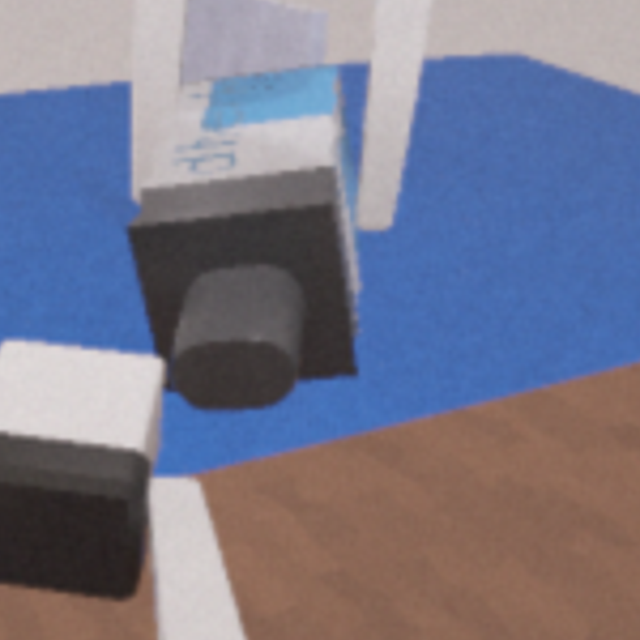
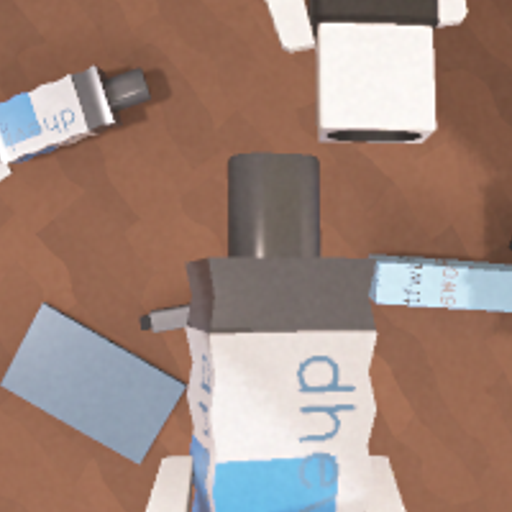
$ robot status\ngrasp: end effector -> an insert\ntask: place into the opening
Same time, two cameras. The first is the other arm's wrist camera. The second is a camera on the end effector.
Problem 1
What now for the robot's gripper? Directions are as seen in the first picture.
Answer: Turn the insert 14° anticlockwise, as seen from its back end. Move the insert 19.3 mm to the left and 5.9 mm further from the camera. Then guide it straight in.
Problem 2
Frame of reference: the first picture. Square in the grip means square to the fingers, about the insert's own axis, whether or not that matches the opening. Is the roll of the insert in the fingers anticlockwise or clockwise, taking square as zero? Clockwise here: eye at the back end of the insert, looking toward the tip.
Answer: Clockwise
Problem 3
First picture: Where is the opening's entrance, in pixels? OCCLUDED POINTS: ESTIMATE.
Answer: (82, 397)
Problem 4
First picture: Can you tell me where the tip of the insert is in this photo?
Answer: (232, 376)
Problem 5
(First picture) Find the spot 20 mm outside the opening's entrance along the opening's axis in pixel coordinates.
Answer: (106, 321)
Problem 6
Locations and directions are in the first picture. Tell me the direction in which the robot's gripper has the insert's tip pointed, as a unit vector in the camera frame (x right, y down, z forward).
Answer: [-0.21, 0.55, -0.81]
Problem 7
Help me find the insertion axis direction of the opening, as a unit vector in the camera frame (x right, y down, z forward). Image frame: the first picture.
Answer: [-0.21, 0.55, -0.81]
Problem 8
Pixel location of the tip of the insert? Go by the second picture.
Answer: (273, 158)
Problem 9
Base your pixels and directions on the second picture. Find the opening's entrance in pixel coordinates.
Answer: (374, 136)
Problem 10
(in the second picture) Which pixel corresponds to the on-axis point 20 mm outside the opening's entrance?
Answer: (375, 235)
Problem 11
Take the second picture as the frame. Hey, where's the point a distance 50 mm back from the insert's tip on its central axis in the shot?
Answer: (275, 414)
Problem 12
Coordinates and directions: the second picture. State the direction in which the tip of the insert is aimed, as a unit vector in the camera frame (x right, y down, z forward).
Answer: [-0.01, -0.99, -0.15]
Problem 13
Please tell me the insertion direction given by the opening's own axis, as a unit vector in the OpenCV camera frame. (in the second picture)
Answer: [-0.01, -0.99, -0.15]
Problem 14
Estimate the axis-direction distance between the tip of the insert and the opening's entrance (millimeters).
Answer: 5.1 mm
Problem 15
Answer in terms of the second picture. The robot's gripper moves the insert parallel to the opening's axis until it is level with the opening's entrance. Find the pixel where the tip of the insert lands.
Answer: (273, 132)
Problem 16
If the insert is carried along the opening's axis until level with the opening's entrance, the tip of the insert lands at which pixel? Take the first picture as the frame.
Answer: (229, 397)
